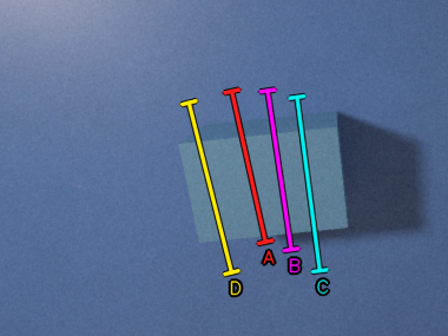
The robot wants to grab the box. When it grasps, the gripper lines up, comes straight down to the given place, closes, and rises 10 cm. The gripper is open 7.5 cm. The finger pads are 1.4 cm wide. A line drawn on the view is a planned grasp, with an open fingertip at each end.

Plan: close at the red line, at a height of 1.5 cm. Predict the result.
It's held firmly, and lifts cleanly.
